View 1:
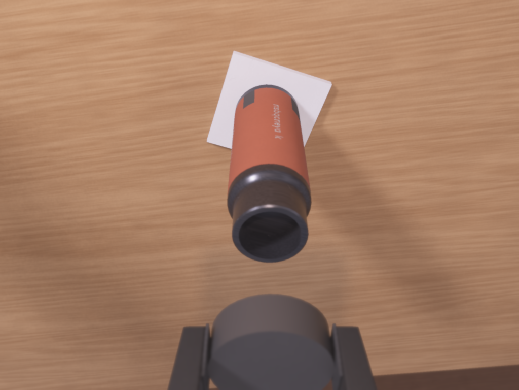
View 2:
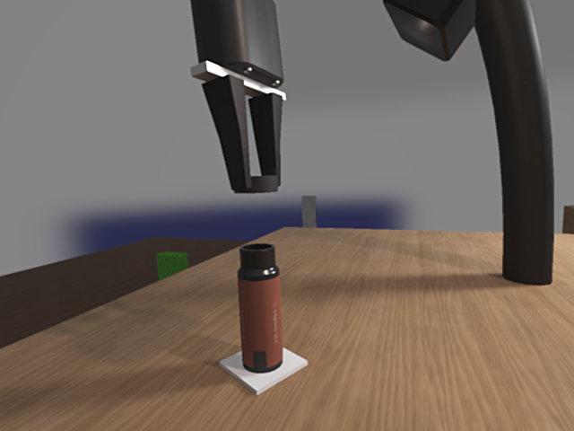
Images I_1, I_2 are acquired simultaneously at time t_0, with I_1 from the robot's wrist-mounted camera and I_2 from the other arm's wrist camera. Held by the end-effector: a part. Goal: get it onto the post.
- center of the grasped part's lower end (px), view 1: (270, 332)
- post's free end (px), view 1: (270, 236)
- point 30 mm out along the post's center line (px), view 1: (272, 305)
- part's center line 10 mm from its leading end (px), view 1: (270, 365)
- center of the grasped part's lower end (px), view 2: (256, 192)
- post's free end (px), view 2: (257, 246)
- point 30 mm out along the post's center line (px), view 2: (255, 206)
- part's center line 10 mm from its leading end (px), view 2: (255, 178)
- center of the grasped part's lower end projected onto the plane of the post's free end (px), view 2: (258, 246)
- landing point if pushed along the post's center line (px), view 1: (268, 234)

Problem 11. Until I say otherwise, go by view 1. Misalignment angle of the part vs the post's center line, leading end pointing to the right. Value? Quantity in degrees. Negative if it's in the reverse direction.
0

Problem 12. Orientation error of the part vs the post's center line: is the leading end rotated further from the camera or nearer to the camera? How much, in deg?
0°

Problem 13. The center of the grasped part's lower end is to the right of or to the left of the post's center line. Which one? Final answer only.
left

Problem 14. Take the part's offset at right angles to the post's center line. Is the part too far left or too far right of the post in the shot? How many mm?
Left, 0.7 mm

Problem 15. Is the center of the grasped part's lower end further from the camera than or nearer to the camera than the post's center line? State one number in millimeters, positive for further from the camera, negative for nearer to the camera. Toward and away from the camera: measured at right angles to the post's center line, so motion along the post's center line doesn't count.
-1.0

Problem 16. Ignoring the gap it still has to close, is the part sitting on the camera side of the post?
Yes
